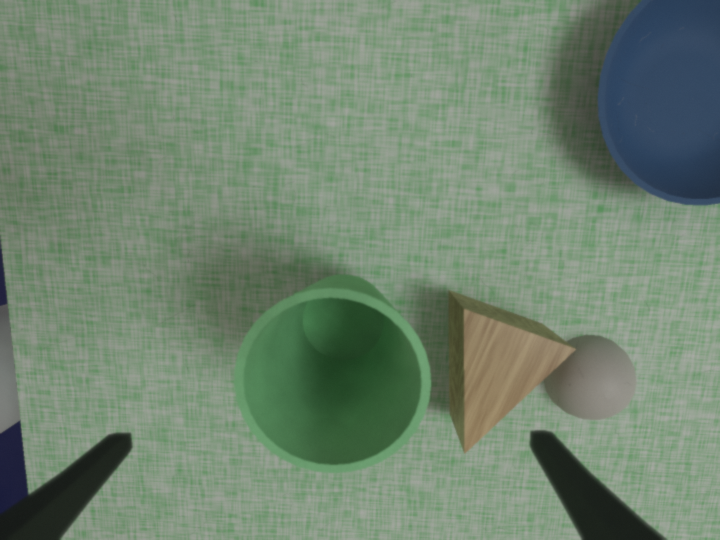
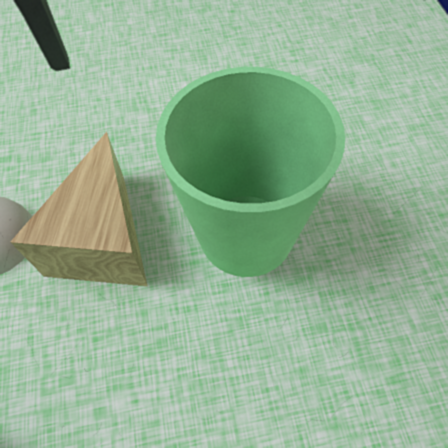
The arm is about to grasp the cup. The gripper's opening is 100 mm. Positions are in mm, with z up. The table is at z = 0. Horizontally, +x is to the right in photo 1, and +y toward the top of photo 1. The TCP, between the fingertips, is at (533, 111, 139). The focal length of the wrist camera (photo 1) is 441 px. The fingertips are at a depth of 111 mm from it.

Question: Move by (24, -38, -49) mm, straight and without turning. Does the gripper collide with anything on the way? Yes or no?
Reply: No

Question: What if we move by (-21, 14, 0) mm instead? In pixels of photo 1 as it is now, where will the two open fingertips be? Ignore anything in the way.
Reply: (42, 386) and (447, 383)

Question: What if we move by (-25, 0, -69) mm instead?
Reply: (160, 344) and (405, 342)

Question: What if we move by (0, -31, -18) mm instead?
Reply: (172, 498) and (500, 497)

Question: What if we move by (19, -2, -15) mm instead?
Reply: (224, 417) and (575, 415)

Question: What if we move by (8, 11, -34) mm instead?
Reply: (206, 350) and (517, 348)

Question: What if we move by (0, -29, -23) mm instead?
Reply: (178, 484) and (496, 483)

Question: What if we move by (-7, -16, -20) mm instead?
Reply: (146, 452) and (477, 450)

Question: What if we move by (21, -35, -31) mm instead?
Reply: (252, 484) and (552, 483)
